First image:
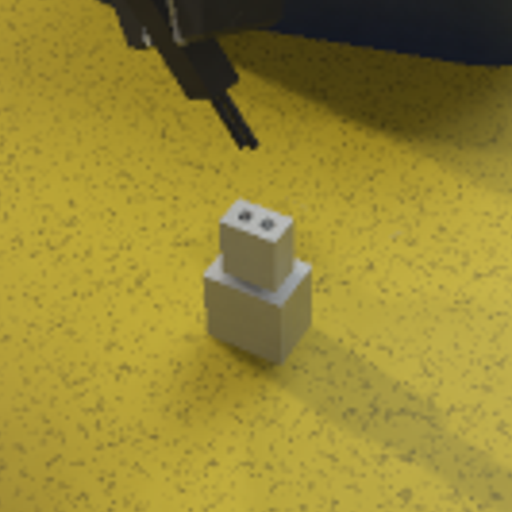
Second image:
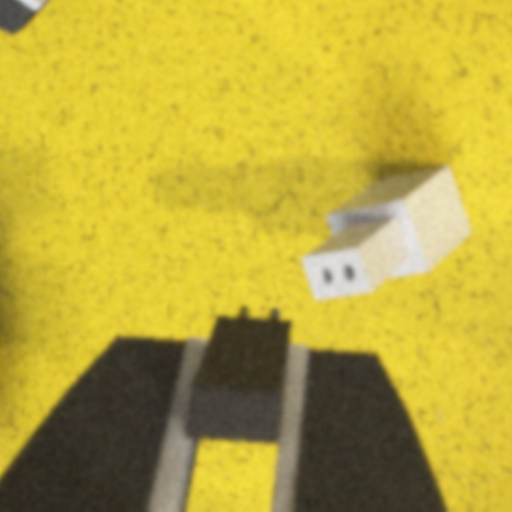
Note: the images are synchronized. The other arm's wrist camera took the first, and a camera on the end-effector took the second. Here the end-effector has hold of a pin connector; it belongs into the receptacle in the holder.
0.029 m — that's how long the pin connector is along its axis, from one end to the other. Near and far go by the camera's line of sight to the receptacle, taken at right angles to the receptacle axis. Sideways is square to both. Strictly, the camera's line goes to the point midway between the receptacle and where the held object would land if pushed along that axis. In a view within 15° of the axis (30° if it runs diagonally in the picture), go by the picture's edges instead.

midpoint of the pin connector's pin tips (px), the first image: (249, 146)
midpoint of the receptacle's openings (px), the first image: (256, 220)
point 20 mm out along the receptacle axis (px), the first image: (254, 101)
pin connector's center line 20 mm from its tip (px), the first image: (167, 15)
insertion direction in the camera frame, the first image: [-0.03, 0.75, 0.66]
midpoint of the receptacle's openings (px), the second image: (335, 274)
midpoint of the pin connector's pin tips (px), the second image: (259, 312)
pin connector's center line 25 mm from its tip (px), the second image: (238, 398)
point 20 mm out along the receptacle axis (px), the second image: (235, 353)
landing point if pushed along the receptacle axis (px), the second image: (328, 259)
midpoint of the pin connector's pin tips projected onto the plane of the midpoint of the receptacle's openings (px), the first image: (251, 229)
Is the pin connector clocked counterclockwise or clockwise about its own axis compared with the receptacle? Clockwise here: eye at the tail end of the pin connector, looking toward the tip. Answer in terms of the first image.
clockwise
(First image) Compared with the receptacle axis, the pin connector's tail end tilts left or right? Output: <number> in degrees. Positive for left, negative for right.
29
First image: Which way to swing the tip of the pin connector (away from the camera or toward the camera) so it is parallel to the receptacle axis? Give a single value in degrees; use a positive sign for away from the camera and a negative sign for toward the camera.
19
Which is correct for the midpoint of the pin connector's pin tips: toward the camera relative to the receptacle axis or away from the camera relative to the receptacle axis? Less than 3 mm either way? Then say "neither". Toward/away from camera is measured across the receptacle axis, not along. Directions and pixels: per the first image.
neither
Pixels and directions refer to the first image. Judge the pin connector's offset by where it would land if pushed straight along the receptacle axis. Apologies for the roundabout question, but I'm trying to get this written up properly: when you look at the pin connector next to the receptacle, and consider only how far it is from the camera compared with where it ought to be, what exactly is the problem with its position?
It's too close to the camera
